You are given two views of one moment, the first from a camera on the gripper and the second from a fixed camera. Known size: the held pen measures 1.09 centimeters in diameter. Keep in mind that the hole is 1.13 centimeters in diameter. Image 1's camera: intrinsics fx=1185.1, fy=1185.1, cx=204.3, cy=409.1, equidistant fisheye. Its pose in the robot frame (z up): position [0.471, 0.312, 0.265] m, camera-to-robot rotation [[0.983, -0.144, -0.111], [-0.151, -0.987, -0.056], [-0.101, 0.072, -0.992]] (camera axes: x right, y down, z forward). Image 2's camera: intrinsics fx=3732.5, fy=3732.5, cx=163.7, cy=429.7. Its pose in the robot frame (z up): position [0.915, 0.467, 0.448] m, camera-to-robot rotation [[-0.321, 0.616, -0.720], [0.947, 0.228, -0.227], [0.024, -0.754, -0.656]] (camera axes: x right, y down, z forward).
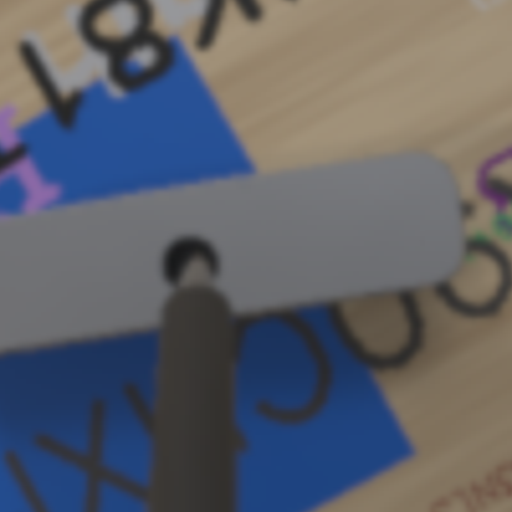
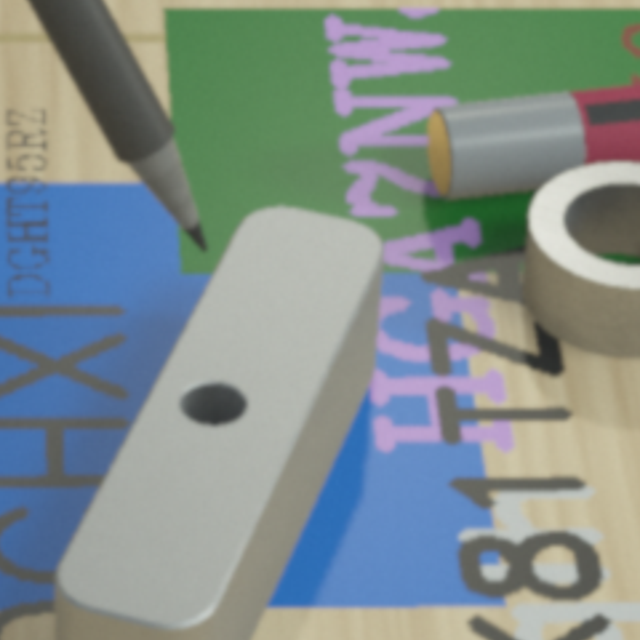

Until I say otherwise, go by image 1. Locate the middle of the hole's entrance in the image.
[190, 265]
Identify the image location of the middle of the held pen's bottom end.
[198, 253]
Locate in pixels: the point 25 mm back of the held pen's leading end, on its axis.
[196, 324]
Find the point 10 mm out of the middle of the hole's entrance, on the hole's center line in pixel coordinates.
[184, 262]
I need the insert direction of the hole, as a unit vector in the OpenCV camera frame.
[0.10, -0.07, 0.99]
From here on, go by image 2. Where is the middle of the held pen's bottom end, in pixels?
[205, 250]
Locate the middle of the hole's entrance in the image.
[213, 403]
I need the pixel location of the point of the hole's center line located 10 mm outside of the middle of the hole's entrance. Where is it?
[215, 358]
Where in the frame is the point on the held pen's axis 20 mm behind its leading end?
[151, 153]
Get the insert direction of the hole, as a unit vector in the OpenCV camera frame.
[-0.02, 0.75, 0.66]
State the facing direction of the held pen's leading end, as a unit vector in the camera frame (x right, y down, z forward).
[0.44, 0.76, 0.47]
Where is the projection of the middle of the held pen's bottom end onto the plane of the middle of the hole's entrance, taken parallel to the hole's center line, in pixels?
[198, 422]
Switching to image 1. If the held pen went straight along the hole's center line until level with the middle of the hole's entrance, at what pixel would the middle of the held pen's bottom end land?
[218, 264]
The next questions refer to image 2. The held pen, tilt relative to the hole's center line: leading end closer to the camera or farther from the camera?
closer
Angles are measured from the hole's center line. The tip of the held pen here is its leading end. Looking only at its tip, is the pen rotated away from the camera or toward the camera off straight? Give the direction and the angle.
Toward the camera, 8°
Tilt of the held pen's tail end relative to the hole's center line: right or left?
left
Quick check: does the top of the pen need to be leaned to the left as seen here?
No.
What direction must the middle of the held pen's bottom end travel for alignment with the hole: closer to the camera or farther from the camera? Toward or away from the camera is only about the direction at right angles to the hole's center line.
farther
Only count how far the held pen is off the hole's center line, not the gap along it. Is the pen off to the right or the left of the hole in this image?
The left
